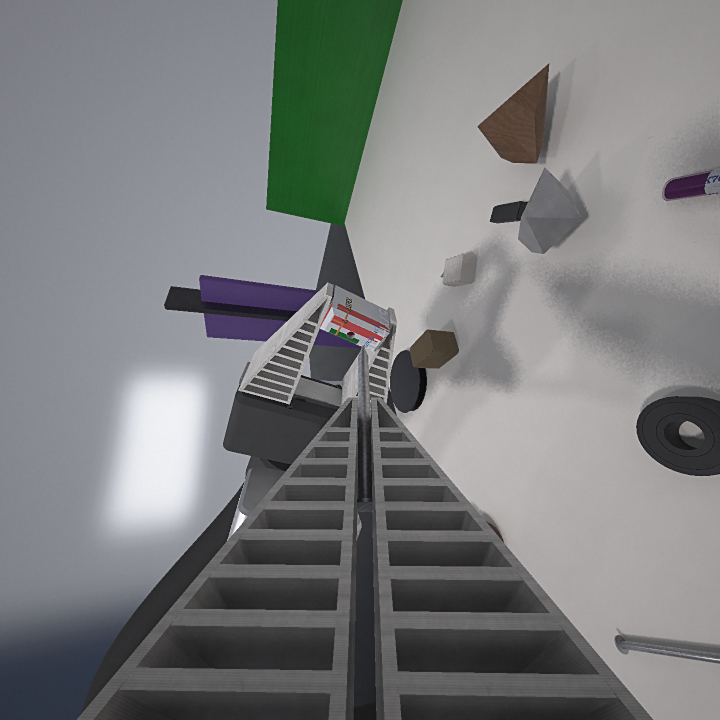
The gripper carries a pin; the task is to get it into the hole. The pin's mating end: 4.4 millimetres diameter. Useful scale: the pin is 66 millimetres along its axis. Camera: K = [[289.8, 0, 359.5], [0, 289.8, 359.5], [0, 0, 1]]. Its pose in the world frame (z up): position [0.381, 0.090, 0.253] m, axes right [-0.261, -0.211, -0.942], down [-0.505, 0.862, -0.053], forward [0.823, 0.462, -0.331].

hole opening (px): [350, 335]
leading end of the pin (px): [363, 345]
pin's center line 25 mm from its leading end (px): [363, 391]
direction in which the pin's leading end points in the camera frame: [0.00, -0.74, 0.68]
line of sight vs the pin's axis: 45 degrees
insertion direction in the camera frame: [0.02, -0.69, 0.72]
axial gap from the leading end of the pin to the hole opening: 25.1 mm
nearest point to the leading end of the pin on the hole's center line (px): [348, 368]
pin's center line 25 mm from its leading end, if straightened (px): [362, 388]
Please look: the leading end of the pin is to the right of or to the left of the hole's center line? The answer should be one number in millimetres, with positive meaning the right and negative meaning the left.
+6.3
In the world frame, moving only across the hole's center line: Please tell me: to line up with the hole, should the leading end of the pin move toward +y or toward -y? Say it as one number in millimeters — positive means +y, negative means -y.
+14.7
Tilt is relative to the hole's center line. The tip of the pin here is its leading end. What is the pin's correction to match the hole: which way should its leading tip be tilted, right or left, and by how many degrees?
Right, 2 degrees
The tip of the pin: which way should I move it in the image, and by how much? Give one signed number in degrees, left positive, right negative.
-2°
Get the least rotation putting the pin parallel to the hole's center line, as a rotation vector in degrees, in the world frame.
[1, 2, 3]
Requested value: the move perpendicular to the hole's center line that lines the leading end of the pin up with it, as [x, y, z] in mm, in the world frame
[4.8, 14.7, 2.8]
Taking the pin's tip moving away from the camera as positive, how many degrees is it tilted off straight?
-4°
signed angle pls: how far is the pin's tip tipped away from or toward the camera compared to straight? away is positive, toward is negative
-4°
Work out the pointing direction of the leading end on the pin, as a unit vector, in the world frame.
[0.93, -0.32, -0.18]
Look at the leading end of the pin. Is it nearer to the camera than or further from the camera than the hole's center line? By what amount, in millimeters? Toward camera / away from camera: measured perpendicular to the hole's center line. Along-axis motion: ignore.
nearer, 14.4 mm
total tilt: 4 degrees
